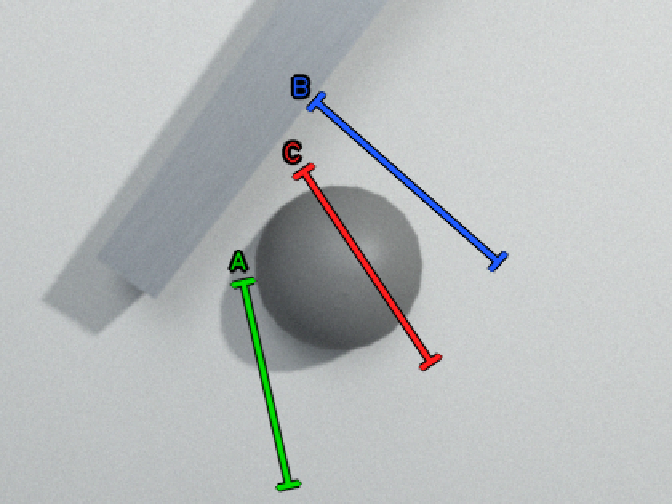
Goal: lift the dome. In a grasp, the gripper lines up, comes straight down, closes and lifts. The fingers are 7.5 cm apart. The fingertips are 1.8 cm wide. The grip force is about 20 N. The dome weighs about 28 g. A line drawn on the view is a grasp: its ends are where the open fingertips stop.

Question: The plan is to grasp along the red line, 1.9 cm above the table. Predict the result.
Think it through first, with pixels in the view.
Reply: Open fingertips: (303, 171) and (430, 362)
Way in: clear.
The fingers overlap it by 0.9 cm from their tips.
They meet a corner or a slope.
That's too steep for friction to hold.
Answer: It slips out of the fingers as they lift.
